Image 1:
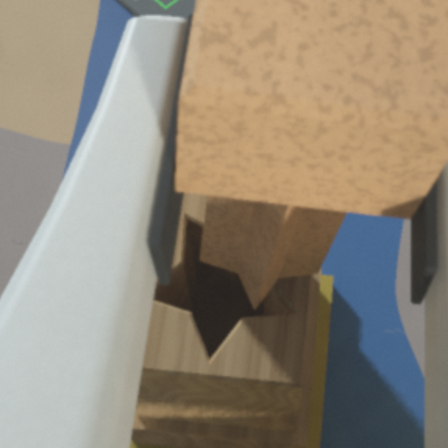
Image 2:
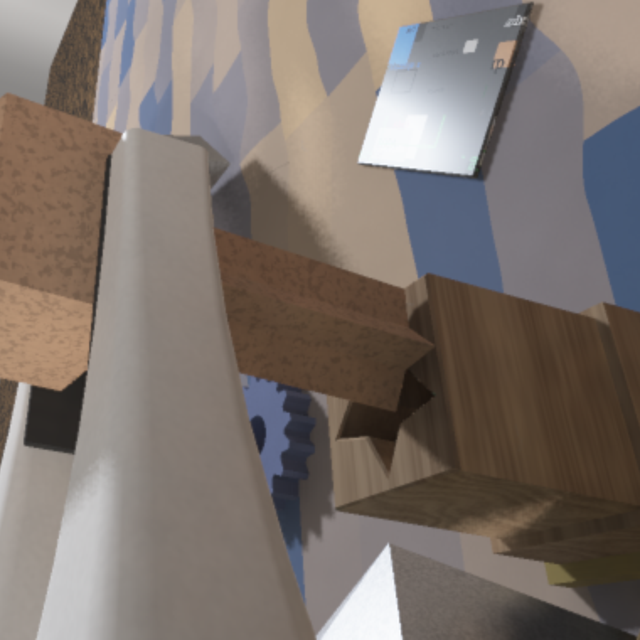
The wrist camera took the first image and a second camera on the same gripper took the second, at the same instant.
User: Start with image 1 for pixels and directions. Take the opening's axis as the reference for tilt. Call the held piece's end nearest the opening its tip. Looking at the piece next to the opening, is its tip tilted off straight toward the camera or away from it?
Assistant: Its tip is tilted off away from the camera.
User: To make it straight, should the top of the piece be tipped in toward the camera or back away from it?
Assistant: It should be tipped 2 degrees back away from the camera.
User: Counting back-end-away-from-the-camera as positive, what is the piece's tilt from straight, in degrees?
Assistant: -2 degrees
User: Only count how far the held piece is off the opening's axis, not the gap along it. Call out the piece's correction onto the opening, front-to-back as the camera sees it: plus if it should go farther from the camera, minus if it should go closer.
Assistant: -3.7 mm
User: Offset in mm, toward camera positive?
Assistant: -3.7 mm
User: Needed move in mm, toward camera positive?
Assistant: 3.7 mm
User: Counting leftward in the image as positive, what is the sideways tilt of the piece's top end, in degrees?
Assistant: -6°
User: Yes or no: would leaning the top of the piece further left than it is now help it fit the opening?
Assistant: yes
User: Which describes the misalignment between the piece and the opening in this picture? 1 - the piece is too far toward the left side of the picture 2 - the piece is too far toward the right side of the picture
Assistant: 2
